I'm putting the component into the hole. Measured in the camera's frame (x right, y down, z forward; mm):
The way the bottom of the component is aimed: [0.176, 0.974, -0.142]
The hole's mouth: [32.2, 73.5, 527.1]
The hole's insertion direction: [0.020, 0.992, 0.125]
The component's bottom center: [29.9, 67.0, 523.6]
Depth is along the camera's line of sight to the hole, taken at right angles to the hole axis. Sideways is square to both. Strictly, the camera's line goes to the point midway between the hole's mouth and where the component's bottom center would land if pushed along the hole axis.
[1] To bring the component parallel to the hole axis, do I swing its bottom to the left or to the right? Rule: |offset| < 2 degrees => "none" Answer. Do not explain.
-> left

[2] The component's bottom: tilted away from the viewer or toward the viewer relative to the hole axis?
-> toward

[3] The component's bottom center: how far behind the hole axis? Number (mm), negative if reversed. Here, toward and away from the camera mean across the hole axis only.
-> -2.8

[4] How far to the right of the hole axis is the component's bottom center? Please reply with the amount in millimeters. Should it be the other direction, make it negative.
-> -2.1
